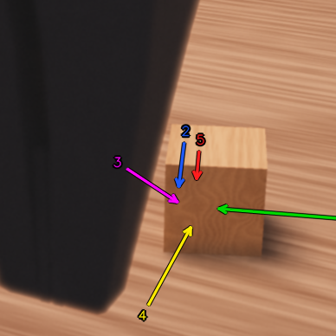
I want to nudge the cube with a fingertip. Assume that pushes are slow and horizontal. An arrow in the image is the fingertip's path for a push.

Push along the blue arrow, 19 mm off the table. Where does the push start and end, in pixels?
From (184, 143) to (178, 186)

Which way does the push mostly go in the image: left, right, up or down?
down

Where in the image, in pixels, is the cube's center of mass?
(215, 188)

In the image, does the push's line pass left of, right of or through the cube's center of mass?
Left of it

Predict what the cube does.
It slides, and turns counterclockwise by about 25° (seen from above).
